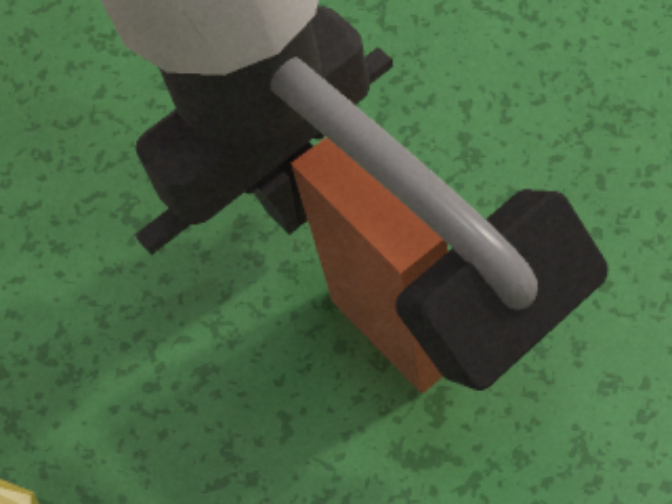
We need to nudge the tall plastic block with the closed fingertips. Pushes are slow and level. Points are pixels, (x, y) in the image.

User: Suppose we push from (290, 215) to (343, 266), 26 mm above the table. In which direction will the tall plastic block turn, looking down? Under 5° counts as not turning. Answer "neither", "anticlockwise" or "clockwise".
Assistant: neither
